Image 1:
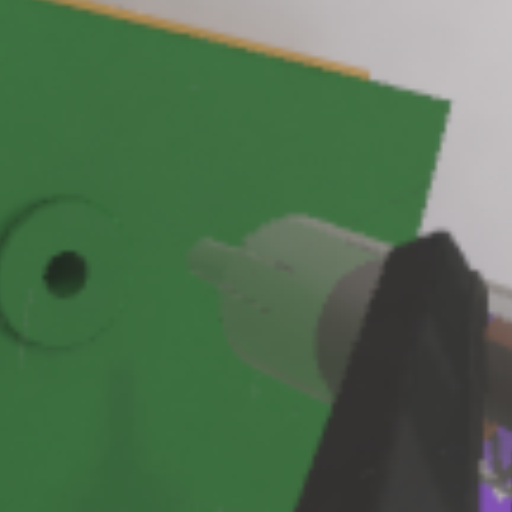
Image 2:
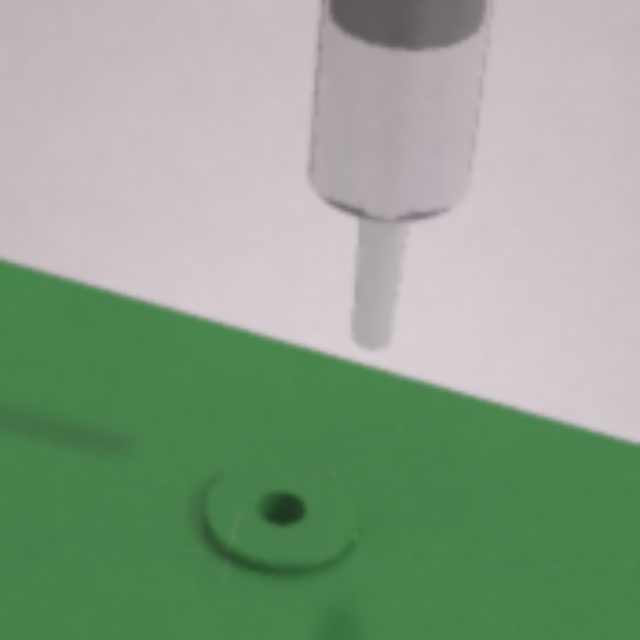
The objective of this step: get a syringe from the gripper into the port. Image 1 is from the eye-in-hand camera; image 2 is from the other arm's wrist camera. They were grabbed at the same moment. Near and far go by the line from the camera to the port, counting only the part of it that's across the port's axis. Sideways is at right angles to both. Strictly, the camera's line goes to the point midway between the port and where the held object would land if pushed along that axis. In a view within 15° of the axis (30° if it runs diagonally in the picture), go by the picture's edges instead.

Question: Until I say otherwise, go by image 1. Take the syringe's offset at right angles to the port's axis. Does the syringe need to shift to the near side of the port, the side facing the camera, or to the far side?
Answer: near
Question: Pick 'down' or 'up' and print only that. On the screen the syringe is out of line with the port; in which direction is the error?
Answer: up
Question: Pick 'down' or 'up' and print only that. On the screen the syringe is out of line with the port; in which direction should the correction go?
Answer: down
